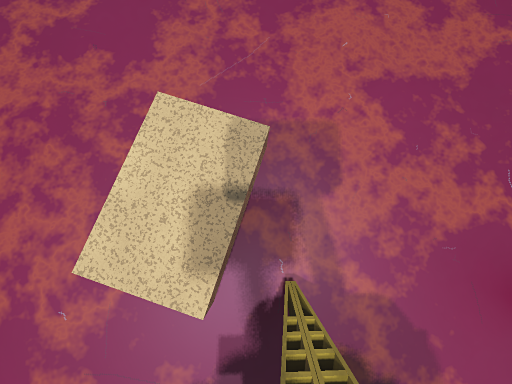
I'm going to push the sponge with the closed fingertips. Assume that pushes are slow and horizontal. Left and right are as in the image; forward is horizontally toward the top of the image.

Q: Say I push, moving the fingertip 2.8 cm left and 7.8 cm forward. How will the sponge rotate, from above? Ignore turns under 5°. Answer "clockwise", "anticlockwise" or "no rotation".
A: anticlockwise

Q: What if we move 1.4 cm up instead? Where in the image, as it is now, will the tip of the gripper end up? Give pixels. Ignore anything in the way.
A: [294, 296]
